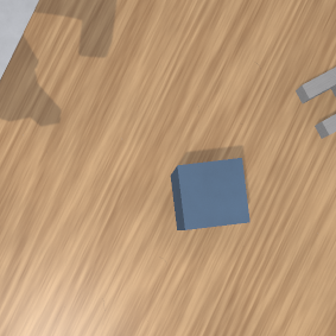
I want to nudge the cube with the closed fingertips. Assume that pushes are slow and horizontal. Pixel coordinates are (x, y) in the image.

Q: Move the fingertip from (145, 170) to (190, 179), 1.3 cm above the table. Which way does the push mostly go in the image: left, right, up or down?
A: right

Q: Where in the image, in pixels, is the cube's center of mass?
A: (207, 197)

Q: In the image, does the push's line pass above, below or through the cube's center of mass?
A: Above it

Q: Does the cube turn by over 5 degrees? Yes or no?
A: Yes
